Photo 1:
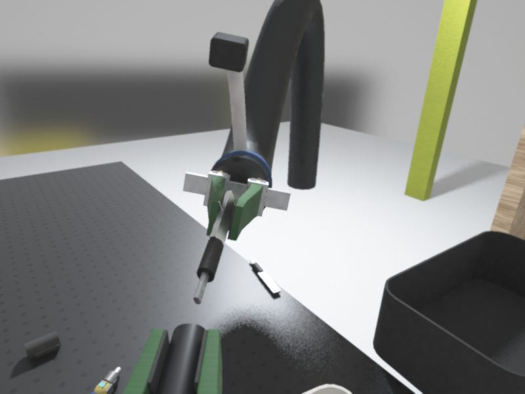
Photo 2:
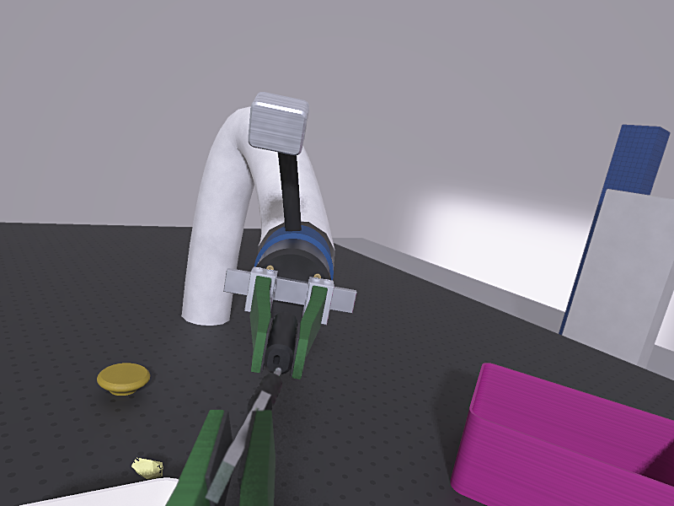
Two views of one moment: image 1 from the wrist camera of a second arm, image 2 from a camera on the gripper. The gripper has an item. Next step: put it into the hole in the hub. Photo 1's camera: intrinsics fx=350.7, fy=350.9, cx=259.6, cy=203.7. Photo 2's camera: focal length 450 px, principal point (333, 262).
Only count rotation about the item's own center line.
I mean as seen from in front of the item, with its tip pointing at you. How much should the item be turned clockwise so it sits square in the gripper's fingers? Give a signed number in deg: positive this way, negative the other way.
25
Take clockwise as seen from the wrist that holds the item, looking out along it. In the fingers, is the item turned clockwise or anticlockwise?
clockwise
